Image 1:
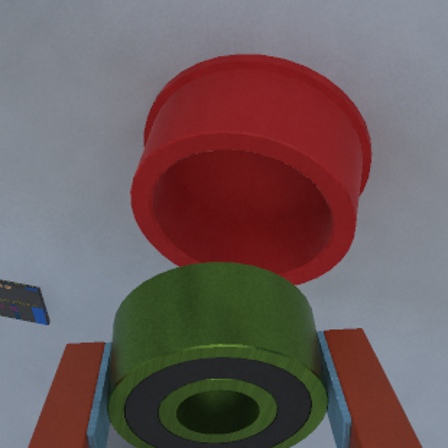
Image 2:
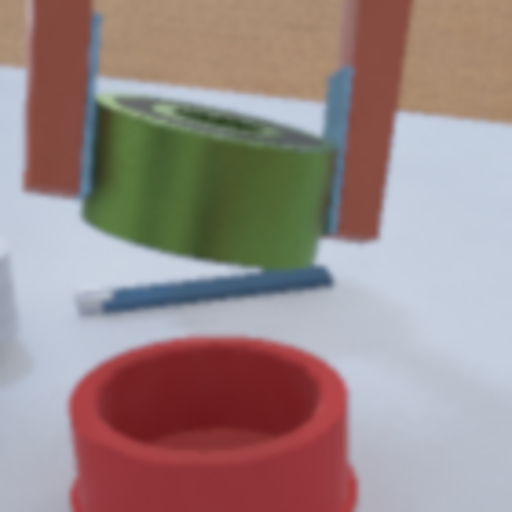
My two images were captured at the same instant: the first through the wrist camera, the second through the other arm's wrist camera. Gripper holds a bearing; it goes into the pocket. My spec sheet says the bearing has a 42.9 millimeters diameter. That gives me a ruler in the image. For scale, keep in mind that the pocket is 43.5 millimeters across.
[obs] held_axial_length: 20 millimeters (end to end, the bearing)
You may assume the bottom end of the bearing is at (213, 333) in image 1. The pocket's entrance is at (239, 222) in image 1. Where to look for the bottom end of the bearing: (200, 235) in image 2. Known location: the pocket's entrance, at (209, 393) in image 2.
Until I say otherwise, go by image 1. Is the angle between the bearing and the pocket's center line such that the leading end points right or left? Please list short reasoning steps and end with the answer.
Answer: Leading end at (213, 333)
20 mm back along its center line: (217, 413)
If it were straight, that would be at (193, 417)
The difference has a component of 22.3 px right
At about 5.1 px/mm, that's 22.3 / 5.1 = 4.4 mm
Its rear end leans asin(4.4 / 20) = 13° that way, so its leading end points left
So: left
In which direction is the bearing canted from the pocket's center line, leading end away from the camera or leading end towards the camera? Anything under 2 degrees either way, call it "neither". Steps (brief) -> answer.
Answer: If it were straight, the bearing would be seen about 59° from end-on
It's seen about 51° from end-on
Its rear end leans 59 - 51 = 8° towards the camera, so its leading end points away from the camera
So: away
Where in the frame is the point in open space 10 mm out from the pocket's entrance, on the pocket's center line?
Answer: (232, 253)
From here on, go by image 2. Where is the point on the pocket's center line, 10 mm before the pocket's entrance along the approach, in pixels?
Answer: (206, 346)
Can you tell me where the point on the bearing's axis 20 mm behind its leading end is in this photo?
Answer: (218, 120)
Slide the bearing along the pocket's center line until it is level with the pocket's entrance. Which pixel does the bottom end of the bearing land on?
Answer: (209, 393)
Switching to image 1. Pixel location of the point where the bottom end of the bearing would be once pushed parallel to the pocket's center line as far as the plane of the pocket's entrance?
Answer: (239, 222)
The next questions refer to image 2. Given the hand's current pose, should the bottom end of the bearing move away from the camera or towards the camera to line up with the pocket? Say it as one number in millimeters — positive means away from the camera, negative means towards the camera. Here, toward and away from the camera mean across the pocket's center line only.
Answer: 0.1
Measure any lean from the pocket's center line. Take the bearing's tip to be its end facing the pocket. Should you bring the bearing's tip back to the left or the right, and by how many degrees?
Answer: The right, 13°
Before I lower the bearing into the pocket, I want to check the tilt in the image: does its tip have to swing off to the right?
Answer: Yes
